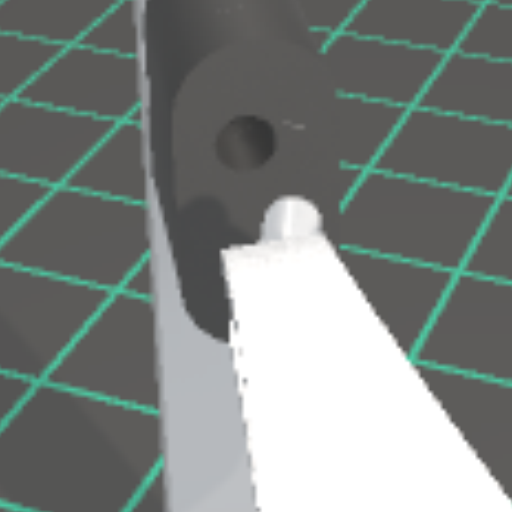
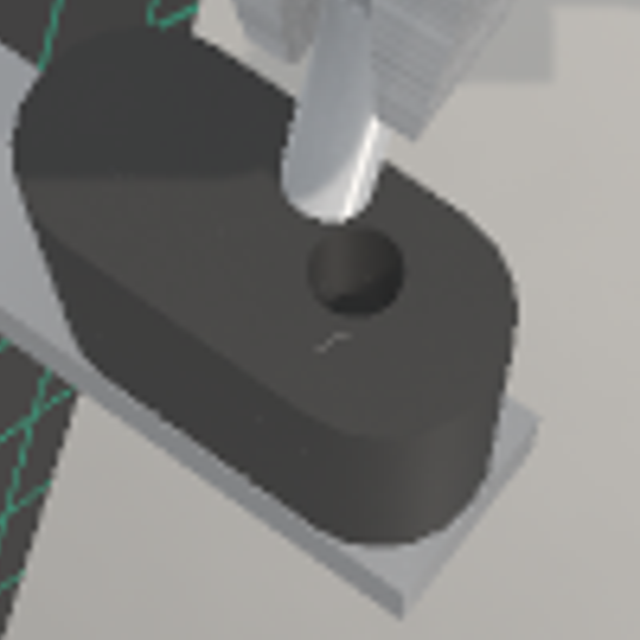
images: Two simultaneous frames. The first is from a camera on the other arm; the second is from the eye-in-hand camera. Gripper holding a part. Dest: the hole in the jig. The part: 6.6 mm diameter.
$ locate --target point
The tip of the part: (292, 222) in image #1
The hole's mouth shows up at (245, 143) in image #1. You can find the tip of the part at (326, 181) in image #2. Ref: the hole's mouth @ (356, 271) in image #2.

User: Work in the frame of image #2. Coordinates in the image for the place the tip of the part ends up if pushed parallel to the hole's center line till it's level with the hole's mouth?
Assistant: (329, 287)
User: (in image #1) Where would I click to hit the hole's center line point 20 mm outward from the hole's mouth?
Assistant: (275, 229)
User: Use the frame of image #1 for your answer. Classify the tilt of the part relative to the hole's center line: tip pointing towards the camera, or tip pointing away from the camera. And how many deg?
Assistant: Unclear from this view: probably between 6° towards and 30° away. I'd look again from closer, or from another side.
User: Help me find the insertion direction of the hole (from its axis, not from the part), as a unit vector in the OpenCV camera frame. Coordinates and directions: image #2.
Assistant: [-0.01, 0.21, 0.98]
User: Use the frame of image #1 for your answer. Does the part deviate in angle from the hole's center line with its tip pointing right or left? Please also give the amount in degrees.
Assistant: Unclear from this view: somewhere between 3° right and 41° right. I'd look again from closer, or from another side.
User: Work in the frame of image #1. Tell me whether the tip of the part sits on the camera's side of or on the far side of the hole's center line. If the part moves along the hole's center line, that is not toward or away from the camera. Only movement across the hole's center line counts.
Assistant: far side
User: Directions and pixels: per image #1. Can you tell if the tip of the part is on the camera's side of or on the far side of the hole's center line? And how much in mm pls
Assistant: far side, 1.5 mm
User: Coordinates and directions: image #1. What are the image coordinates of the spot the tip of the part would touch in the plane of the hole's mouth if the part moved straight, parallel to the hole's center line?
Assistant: (264, 147)
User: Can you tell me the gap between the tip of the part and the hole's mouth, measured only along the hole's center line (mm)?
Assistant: 17.5 mm
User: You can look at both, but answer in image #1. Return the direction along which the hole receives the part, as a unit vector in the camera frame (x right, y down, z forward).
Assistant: [-0.19, -0.44, 0.88]
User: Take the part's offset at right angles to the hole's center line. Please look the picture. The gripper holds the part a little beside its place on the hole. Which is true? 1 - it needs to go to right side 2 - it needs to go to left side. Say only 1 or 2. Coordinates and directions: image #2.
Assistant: 1
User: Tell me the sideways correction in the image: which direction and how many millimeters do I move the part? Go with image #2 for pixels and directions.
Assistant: Right, 2.1 mm
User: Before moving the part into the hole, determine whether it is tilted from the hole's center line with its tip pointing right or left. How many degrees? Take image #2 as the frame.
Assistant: left, 11°
